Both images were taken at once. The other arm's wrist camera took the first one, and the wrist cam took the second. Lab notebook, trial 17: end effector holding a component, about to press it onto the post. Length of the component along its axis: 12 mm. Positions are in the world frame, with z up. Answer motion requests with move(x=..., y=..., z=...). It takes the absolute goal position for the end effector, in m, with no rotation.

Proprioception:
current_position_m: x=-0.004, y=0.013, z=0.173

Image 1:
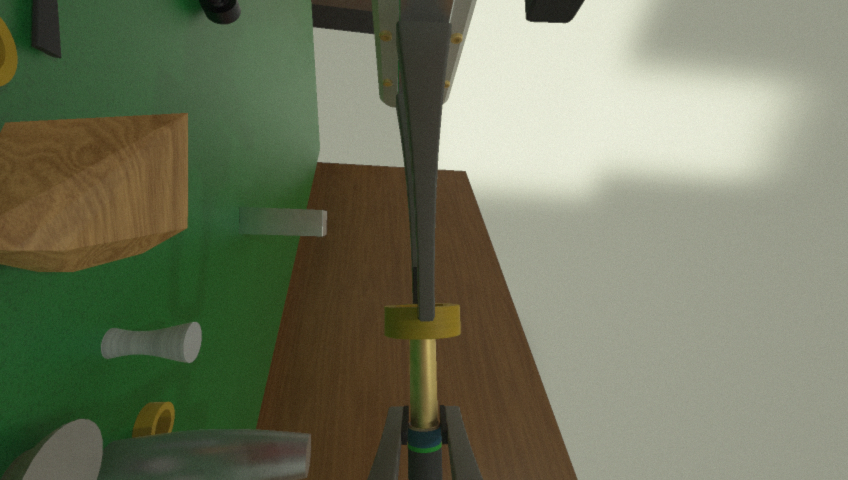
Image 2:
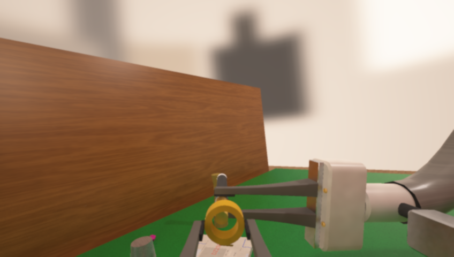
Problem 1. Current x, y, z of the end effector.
x=-0.004, y=0.013, z=0.173
